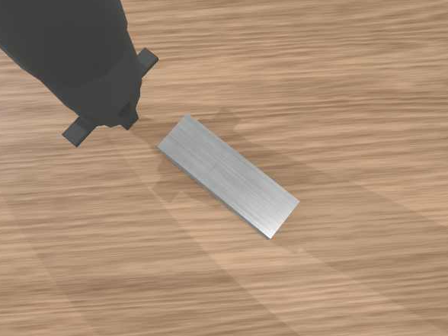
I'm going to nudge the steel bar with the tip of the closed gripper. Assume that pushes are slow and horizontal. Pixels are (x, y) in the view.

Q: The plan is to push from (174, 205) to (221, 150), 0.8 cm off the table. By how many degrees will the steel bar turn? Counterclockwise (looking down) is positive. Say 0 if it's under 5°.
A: -35
